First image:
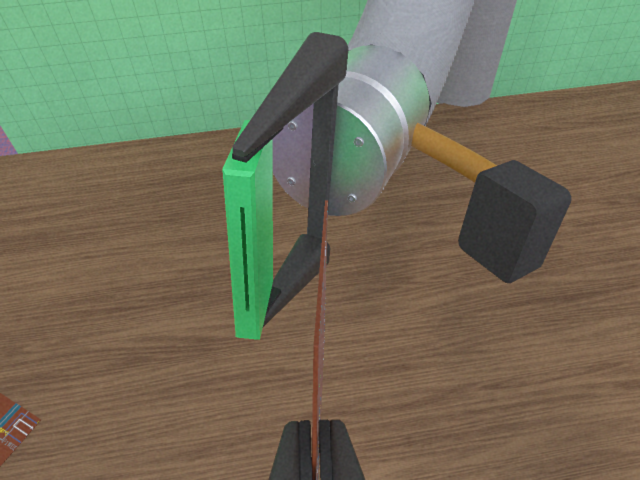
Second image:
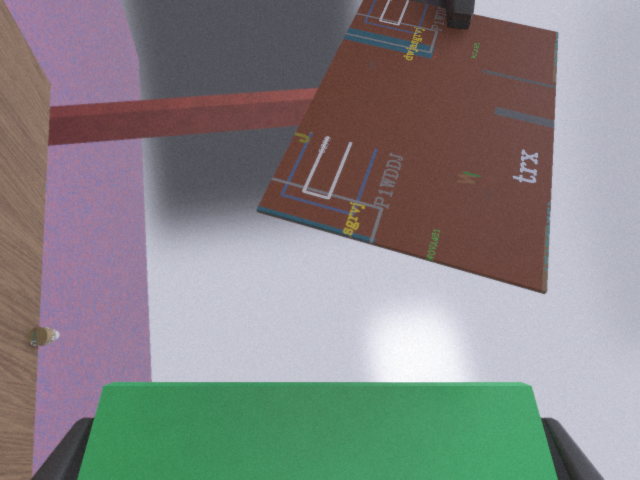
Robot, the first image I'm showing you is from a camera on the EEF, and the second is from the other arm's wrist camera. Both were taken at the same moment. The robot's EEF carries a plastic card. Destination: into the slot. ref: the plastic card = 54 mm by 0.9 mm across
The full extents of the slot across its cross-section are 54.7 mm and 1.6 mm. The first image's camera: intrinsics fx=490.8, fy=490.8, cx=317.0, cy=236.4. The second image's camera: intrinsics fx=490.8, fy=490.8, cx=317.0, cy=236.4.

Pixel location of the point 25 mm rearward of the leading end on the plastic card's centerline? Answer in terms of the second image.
(420, 158)
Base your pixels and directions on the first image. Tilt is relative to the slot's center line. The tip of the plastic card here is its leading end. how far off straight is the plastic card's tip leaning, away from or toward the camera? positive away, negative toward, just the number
+18°
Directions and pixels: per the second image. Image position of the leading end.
(395, 250)
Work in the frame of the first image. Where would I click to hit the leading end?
(324, 273)
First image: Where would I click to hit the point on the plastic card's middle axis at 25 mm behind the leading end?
(322, 308)
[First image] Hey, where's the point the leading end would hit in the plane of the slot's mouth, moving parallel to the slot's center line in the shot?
(327, 249)
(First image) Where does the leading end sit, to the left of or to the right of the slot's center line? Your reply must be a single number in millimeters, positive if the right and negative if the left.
+29.7
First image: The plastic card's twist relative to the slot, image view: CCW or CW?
CCW
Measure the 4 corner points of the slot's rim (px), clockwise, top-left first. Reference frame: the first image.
(240, 208), (244, 209), (249, 310), (245, 310)
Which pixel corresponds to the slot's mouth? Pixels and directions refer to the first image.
(245, 264)
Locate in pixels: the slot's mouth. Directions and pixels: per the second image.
(329, 387)
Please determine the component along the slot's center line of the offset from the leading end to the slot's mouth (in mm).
13.3
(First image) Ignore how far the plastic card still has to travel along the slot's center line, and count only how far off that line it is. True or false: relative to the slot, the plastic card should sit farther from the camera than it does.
True
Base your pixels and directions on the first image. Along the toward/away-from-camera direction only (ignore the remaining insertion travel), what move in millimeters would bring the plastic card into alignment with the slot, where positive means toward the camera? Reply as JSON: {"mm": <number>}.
{"mm": -15.9}
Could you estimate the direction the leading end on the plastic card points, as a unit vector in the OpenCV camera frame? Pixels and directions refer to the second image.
[-0.30, 0.76, -0.57]
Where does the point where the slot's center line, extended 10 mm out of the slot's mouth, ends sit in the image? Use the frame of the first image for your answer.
(239, 281)
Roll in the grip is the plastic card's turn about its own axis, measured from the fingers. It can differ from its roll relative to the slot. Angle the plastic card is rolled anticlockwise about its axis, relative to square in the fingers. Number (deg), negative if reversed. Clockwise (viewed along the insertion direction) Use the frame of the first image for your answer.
-2
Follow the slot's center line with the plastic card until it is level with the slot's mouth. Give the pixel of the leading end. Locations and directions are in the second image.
(402, 315)
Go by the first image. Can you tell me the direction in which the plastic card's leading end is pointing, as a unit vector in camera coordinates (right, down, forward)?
[0.04, -0.36, 0.93]
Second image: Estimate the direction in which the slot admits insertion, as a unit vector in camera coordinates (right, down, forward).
[0.00, 0.79, -0.62]
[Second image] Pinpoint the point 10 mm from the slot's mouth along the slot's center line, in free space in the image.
(328, 345)
